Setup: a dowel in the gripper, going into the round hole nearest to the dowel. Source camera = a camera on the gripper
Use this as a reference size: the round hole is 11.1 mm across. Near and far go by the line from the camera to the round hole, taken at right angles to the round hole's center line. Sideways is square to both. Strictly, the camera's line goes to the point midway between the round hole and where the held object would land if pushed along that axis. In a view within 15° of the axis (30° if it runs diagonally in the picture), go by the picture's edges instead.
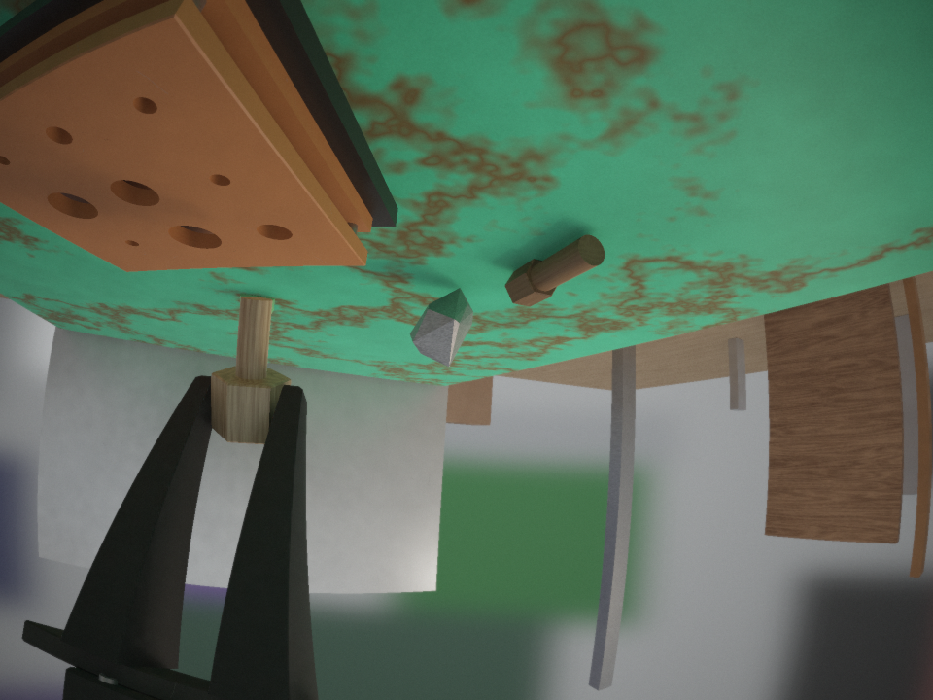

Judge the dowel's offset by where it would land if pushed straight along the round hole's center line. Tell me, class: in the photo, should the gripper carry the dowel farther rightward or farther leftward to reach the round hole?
It should carry it farther rightward.

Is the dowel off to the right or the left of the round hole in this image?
The left

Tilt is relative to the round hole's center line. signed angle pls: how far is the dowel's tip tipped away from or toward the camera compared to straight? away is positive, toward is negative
-20°

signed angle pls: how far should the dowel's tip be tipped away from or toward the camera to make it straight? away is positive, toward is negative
+20°

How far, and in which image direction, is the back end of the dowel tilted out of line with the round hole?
5° to the right

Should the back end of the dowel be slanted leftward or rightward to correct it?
It should be slanted leftward.
